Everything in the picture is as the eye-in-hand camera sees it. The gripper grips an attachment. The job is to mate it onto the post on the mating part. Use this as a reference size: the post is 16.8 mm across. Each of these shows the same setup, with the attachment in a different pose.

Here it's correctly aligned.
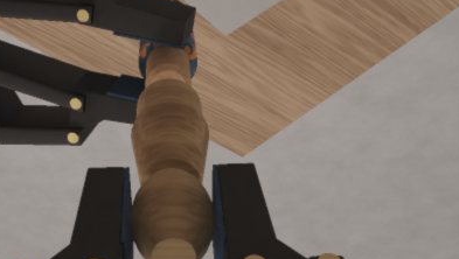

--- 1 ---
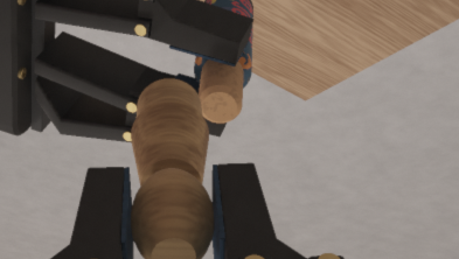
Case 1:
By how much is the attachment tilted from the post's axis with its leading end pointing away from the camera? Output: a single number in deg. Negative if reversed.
11
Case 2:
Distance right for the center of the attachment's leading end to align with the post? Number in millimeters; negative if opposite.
17.6
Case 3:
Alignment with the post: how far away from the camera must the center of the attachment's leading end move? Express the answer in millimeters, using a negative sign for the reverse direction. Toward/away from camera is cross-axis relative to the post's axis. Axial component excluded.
12.2
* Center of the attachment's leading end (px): [169, 108]
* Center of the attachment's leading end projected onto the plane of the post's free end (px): [176, 72]
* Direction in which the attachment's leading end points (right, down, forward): [-0.01, -0.47, 0.88]

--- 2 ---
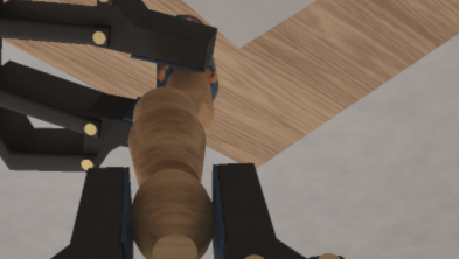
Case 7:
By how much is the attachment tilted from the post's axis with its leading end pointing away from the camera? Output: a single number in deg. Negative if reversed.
3
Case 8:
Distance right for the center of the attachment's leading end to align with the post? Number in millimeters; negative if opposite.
8.4
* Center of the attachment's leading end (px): [165, 117]
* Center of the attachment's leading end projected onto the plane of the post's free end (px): [165, 114]
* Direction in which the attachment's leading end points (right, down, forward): [-0.02, -0.43, 0.90]
